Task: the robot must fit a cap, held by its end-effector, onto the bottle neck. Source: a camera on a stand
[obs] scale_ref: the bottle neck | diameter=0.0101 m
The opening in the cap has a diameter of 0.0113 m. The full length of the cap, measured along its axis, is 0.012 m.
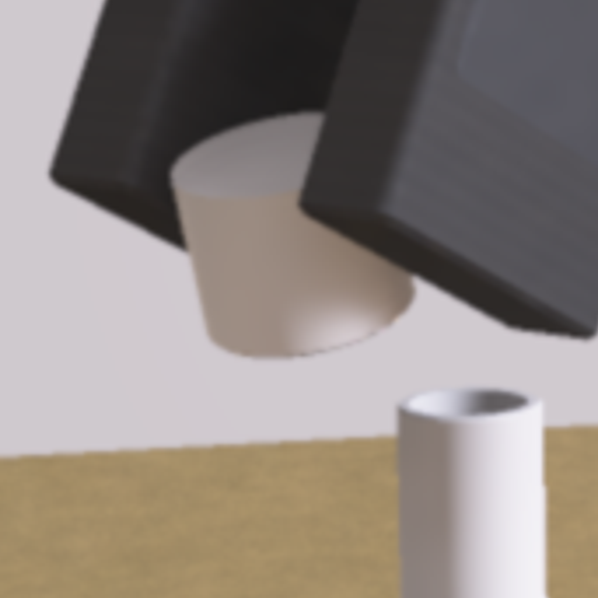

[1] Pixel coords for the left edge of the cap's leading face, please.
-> (207, 331)
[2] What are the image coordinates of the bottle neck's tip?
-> (468, 402)
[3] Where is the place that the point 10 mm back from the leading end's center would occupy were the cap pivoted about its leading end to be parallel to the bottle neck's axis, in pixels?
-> (308, 165)
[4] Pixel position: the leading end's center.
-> (311, 313)
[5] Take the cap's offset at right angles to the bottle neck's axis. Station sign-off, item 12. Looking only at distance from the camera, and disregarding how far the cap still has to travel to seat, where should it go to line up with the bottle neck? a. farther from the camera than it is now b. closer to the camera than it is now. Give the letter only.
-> a
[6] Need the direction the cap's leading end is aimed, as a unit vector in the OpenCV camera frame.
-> [0.15, 0.92, 0.36]
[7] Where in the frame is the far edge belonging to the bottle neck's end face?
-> (467, 386)
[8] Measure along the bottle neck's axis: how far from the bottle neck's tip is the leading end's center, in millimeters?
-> 8 mm
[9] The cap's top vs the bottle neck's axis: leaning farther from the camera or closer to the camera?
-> Closer
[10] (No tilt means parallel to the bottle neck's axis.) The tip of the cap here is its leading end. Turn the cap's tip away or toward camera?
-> toward
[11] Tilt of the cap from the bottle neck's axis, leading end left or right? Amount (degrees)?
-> Right, 9°
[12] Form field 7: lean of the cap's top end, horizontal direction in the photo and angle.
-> Left, 9°
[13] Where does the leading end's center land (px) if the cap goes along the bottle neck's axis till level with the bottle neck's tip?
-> (314, 433)
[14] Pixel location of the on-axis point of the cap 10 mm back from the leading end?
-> (283, 176)
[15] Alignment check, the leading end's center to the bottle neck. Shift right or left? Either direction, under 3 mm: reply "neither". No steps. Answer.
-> Right
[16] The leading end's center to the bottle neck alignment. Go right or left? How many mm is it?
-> Right, 11 mm
